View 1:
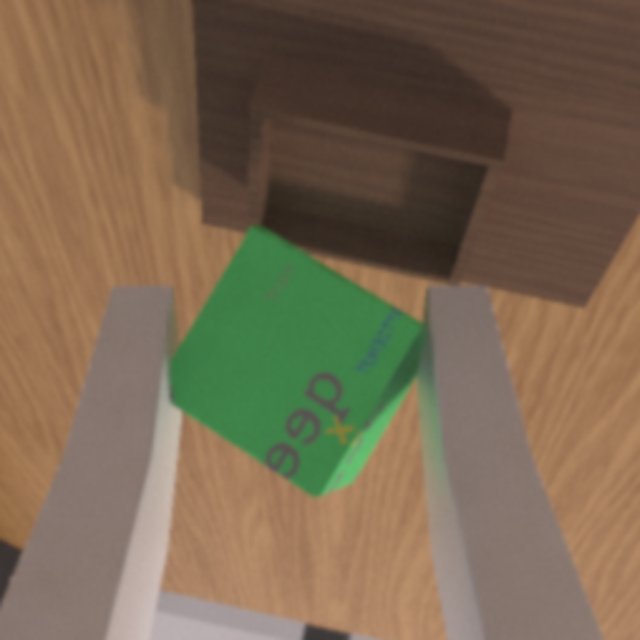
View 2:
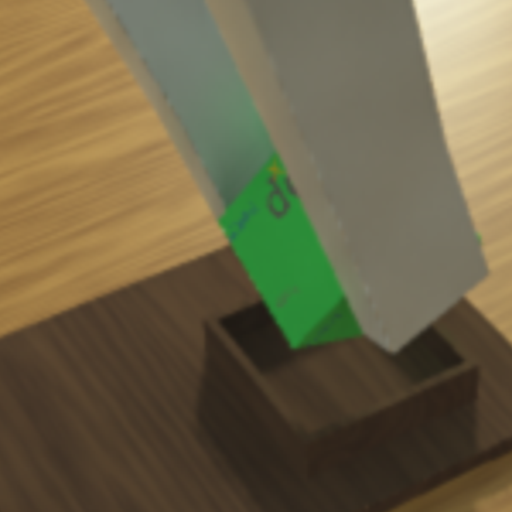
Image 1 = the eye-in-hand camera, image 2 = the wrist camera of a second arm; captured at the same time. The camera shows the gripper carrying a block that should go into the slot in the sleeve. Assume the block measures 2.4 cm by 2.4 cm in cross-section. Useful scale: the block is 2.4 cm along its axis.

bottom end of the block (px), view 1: (353, 282)
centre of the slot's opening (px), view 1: (363, 204)
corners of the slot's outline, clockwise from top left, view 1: (261, 117), (489, 166), (450, 279), (257, 237)
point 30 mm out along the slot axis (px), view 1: (317, 396)
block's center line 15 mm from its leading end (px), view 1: (293, 381)
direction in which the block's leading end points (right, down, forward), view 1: [0.51, -0.86, 0.00]
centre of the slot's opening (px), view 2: (340, 340)
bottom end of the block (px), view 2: (306, 278)
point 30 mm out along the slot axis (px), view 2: (340, 200)
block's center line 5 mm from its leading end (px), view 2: (324, 259)
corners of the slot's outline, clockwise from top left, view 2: (216, 319), (367, 256), (466, 361), (309, 433)
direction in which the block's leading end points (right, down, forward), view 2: [-0.57, 0.54, 0.62]
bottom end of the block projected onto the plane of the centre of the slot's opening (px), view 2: (307, 348)
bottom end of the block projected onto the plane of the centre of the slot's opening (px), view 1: (375, 184)
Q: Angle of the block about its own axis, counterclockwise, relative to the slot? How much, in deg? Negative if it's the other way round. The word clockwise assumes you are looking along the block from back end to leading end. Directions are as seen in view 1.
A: +5
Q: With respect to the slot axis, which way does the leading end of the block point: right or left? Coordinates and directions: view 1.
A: right
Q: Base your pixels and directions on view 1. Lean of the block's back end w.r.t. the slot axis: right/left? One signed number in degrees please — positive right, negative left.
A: -18
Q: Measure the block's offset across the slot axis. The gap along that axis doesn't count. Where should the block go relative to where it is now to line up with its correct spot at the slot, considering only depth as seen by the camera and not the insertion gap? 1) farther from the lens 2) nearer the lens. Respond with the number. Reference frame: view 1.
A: 1
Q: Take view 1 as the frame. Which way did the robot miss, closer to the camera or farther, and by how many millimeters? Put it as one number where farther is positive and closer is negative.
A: -5.6 mm
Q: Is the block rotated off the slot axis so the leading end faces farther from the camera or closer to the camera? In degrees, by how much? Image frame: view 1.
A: 29° closer
